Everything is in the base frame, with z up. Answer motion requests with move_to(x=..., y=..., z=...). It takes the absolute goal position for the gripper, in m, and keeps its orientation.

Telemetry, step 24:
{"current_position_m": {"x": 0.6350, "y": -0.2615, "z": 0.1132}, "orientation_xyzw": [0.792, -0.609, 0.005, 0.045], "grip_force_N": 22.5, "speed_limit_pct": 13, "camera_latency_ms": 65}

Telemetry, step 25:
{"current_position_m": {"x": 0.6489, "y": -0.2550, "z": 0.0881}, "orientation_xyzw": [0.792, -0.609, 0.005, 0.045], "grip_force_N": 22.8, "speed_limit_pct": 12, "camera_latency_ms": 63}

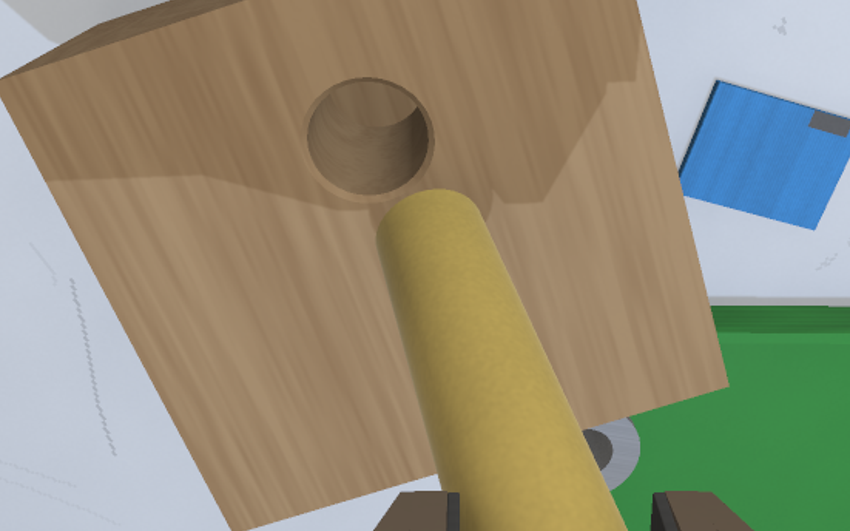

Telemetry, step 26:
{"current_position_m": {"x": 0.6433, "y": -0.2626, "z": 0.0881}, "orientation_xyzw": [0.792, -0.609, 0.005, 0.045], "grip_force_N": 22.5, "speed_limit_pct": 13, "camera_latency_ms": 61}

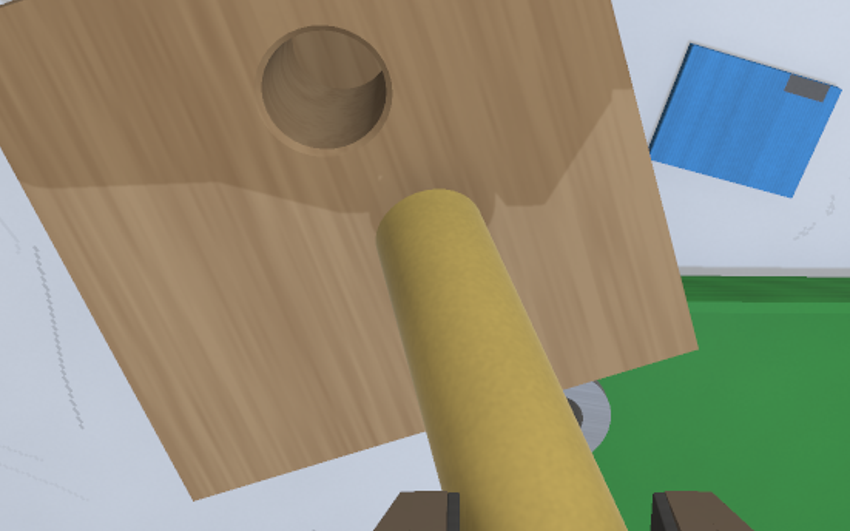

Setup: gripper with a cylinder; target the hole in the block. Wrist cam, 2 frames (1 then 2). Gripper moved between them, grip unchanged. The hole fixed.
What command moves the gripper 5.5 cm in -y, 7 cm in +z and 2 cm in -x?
move_to(x=0.6233, y=-0.3176, z=0.1581)

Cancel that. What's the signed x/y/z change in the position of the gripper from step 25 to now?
{"x": -0.0056, "y": -0.0076, "z": 0.0000}
